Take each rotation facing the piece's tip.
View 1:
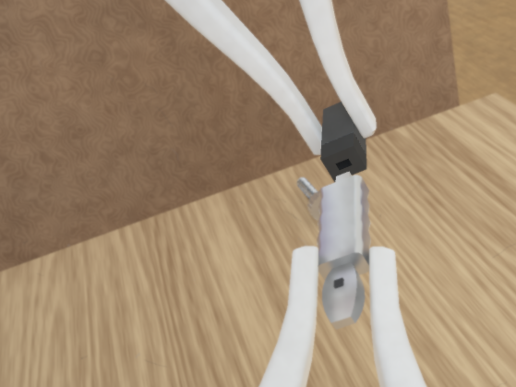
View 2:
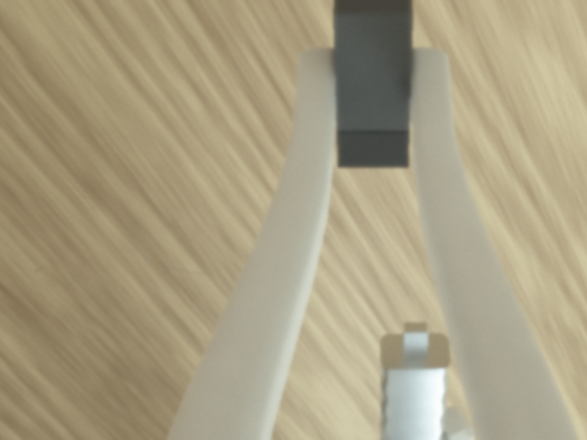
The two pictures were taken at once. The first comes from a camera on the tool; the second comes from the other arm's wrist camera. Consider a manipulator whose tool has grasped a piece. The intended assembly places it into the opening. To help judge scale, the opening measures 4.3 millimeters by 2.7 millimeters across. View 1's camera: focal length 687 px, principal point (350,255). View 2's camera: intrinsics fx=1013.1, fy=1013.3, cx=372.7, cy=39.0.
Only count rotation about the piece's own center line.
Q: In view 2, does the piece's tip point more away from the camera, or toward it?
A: Toward
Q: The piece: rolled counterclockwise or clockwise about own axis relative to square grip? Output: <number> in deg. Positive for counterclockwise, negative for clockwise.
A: -26.0
